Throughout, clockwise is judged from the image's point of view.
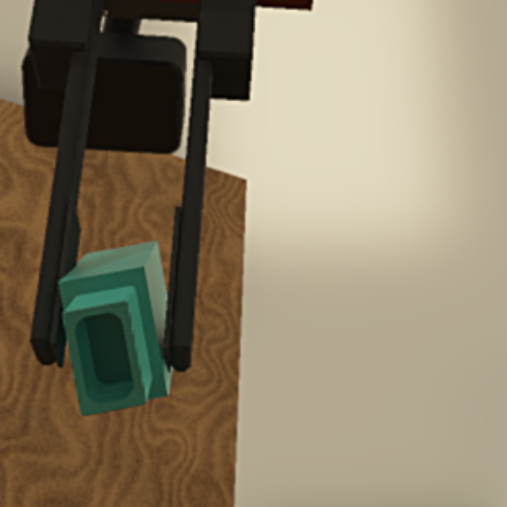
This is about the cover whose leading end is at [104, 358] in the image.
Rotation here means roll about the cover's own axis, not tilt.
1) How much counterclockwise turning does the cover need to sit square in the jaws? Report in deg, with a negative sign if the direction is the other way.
-14
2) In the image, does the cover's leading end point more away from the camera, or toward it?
toward
